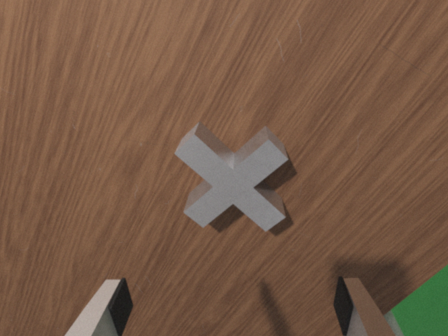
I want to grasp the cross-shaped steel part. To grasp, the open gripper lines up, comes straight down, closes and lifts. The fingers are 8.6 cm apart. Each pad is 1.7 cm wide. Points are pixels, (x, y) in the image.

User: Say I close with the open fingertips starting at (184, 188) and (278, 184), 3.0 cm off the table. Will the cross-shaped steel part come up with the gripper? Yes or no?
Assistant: Yes
